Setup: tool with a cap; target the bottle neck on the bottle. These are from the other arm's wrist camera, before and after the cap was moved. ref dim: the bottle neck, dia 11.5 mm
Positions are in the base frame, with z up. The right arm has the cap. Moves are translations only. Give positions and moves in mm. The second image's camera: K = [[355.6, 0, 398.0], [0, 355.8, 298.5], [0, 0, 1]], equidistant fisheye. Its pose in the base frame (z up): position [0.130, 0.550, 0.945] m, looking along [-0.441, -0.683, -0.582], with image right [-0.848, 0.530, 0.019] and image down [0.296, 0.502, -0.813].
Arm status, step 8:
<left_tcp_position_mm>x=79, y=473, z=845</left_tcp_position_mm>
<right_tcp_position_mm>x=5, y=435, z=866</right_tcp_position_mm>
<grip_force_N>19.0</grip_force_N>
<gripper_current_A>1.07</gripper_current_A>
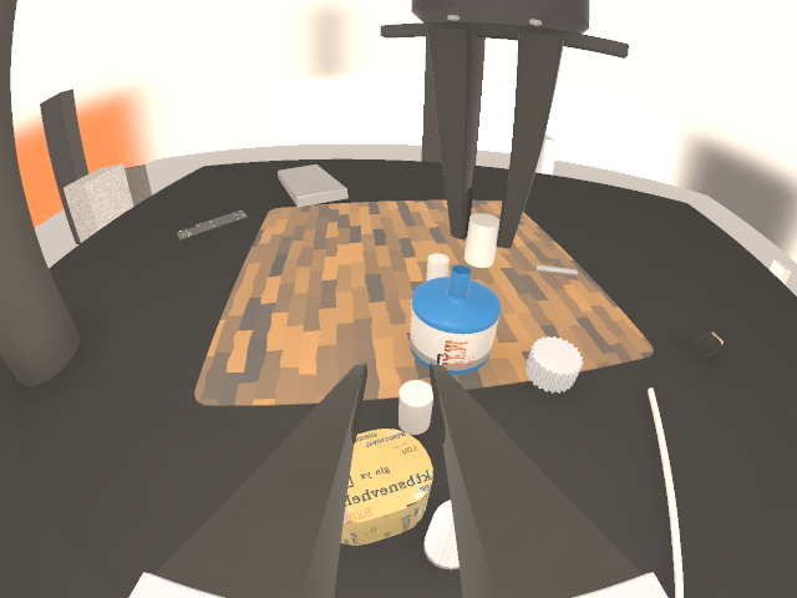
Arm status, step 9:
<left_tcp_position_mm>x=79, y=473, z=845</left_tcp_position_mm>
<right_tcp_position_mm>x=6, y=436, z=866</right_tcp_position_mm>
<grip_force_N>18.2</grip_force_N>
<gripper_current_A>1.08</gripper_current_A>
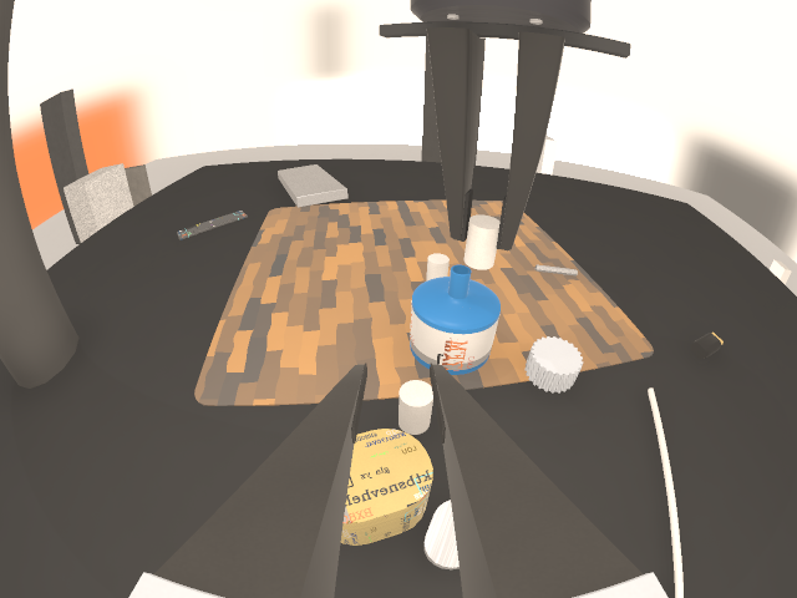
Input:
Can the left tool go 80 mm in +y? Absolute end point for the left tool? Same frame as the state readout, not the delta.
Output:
x=79, y=553, z=845
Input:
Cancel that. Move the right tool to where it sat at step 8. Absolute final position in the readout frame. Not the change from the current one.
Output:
x=5, y=435, z=866
